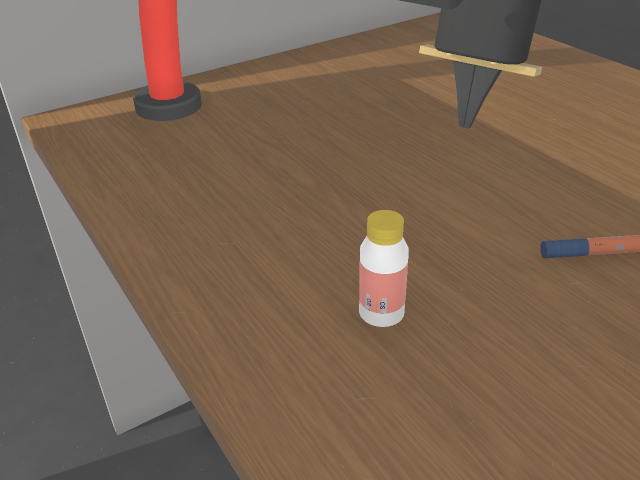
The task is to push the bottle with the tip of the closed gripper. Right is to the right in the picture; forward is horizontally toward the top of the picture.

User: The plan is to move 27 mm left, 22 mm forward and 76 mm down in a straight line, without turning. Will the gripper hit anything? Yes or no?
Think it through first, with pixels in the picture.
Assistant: Path of the gripper's tip: (464, 127) to (419, 195)
Height above the table: 149 mm to 73 mm
Nothing is in the way.
Answer: No
